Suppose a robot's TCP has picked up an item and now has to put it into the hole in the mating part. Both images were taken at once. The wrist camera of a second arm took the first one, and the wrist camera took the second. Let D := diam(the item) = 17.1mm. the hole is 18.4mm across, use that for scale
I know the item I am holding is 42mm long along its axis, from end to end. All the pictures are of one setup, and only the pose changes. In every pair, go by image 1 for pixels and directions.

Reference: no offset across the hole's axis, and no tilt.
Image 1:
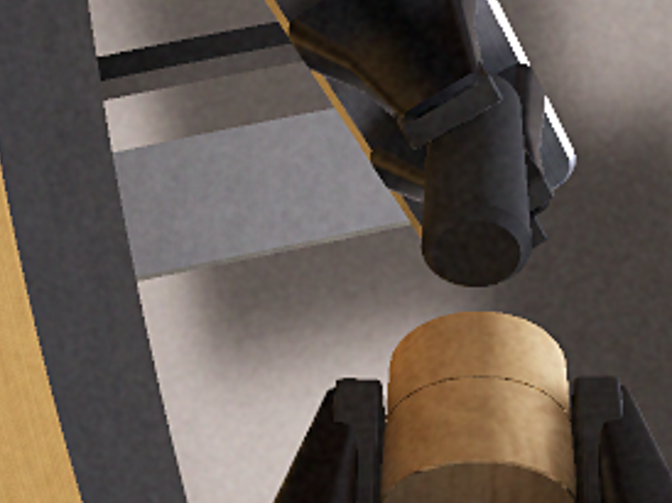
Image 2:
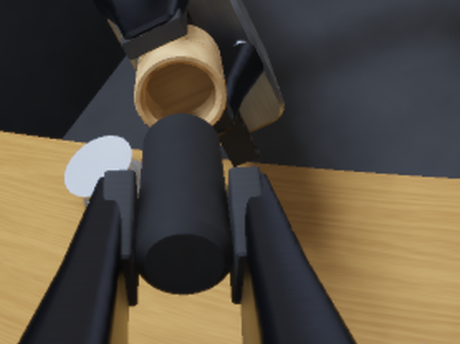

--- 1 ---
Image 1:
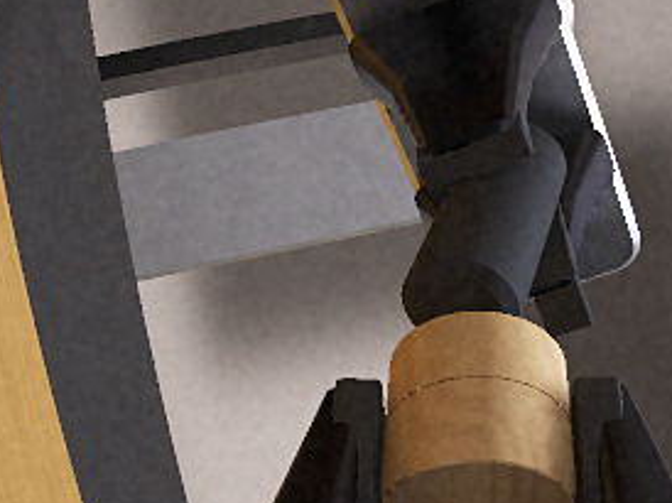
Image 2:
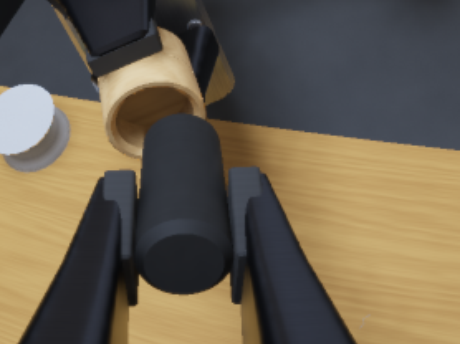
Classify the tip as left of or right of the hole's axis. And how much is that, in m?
Left, 0.0028 m

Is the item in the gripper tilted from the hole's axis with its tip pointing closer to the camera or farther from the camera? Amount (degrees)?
Closer, 5 deg

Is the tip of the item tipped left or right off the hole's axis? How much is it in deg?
Left, 14 deg

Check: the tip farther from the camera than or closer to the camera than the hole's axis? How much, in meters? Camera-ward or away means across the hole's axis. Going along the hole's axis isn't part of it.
Closer, 0.0039 m

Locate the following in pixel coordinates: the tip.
(457, 314)

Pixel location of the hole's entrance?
(477, 371)

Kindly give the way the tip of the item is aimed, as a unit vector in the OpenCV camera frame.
[-0.25, 0.52, -0.82]

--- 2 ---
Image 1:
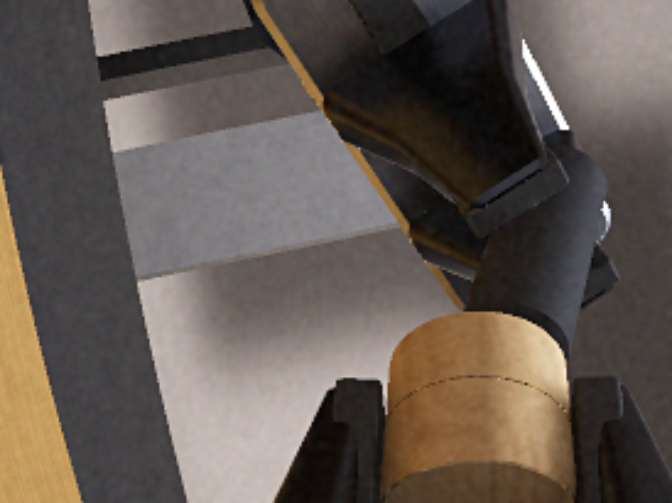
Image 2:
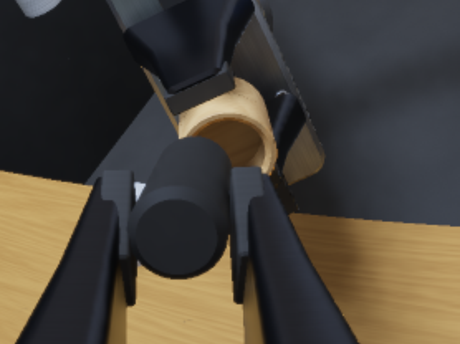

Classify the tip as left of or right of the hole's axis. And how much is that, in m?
Right, 0.0047 m

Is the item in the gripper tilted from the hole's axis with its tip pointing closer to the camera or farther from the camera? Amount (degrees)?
Farther, 1 deg

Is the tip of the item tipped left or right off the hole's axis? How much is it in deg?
Left, 14 deg

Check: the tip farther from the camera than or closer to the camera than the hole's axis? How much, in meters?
Farther, 0.0067 m

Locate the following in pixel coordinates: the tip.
(510, 351)

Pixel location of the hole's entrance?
(477, 371)

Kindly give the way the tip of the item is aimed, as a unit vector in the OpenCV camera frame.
[-0.25, 0.60, -0.75]

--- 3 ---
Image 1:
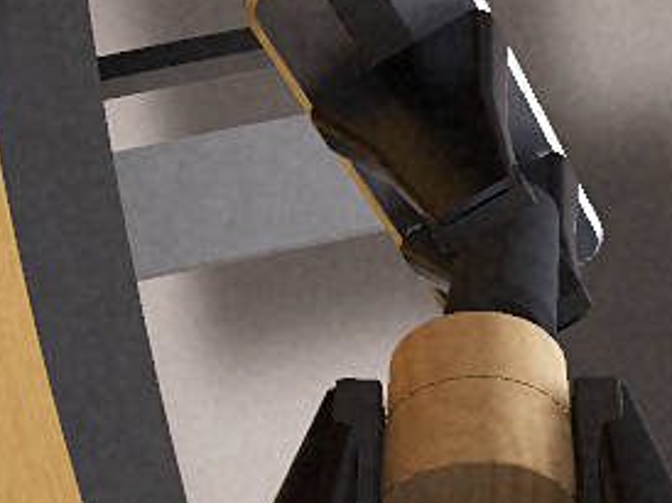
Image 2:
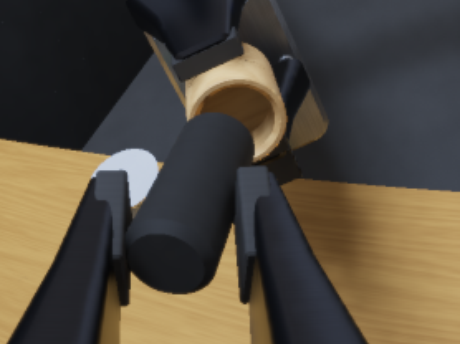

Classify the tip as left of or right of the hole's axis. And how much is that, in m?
Right, 0.0028 m

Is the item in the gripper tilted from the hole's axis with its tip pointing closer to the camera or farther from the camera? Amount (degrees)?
Closer, 15 deg

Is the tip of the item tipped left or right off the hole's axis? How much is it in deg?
Left, 5 deg

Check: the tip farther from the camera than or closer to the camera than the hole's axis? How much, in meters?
Farther, 0.0044 m

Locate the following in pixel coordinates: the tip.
(497, 338)

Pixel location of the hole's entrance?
(477, 371)

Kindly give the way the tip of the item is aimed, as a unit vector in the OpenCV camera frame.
[-0.11, 0.38, -0.92]
